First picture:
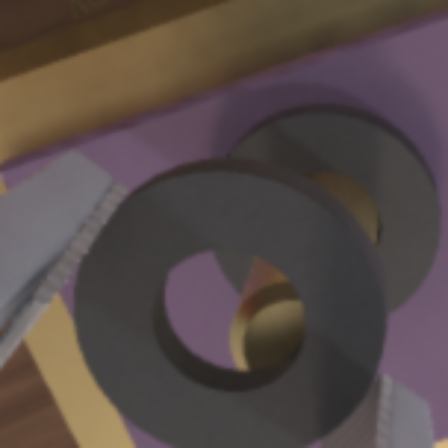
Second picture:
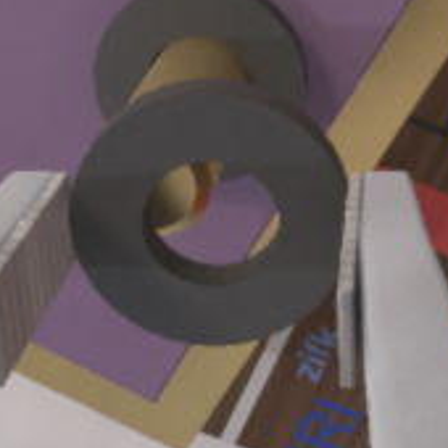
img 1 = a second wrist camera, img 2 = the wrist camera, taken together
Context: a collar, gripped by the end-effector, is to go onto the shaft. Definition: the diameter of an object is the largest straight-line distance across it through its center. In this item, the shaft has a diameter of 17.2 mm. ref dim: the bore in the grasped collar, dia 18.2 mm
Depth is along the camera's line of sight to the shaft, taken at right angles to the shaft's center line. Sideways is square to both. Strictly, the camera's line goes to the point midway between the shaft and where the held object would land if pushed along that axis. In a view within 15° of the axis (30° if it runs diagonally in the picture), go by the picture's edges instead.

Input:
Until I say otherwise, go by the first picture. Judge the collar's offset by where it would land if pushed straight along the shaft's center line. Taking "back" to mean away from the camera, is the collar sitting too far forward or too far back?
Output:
too far forward
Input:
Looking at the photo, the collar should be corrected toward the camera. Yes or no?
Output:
No
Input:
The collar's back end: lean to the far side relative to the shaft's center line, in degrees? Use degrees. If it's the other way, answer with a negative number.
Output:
-1
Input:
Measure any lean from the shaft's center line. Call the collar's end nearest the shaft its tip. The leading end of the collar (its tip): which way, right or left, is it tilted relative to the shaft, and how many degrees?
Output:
Right, 3°
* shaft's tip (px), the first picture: x=295, y=348
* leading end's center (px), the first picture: x=238, y=302
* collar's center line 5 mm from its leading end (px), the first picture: x=230, y=318
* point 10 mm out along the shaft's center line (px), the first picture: x=286, y=385
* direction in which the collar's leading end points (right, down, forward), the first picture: [0.04, -0.34, 0.94]
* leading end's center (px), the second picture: x=215, y=205
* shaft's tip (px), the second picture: x=147, y=186
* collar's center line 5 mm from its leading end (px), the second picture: x=212, y=221
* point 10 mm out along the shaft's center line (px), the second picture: x=132, y=216
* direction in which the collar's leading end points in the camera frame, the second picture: [-0.05, -0.37, 0.93]
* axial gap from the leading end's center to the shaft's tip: 2.5 mm
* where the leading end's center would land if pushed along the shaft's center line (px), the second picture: x=218, y=198
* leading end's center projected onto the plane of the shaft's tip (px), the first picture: x=241, y=294
